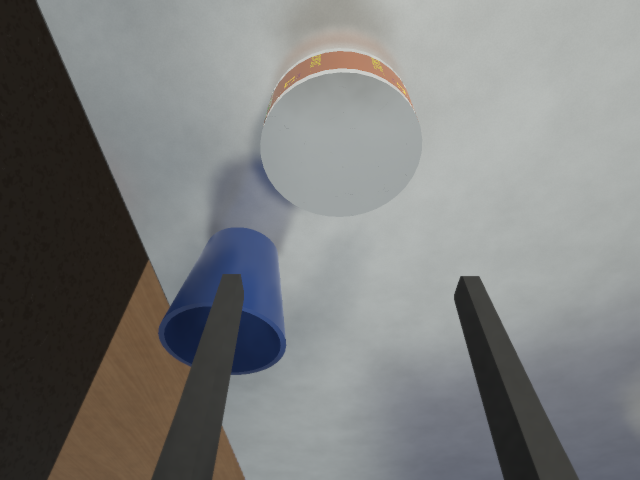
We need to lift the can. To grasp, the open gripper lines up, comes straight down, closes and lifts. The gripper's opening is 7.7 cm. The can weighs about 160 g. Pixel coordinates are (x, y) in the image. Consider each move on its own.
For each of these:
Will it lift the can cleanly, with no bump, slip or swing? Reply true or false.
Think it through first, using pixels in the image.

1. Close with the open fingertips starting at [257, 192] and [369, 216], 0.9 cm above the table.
Way in: clear.
Between the pads: nothing. They close 0.7 cm to the side of it.
Answer: false

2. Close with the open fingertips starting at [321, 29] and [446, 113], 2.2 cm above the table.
Way in: clear.
The fingers overlap it by 1.3 cm from their tips.
They meet a corner or a slope.
That's too steep for friction to hold.
Answer: false
